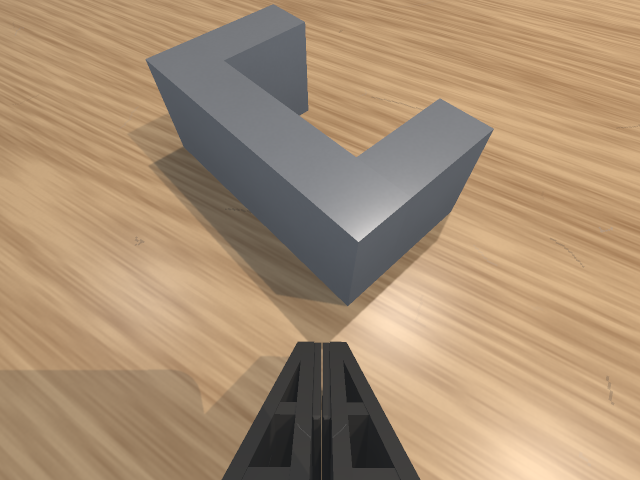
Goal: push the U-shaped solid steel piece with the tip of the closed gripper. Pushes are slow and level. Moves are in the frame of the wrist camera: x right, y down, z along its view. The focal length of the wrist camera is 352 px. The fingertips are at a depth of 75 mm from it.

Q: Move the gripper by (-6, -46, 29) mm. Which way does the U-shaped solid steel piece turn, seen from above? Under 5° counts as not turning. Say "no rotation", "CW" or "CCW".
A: CCW
